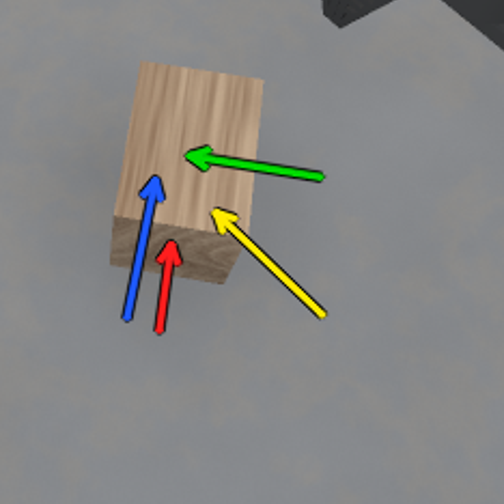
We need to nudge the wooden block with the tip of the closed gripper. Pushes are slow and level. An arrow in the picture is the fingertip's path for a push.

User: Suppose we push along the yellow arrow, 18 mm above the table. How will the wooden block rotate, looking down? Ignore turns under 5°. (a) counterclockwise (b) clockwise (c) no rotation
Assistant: b
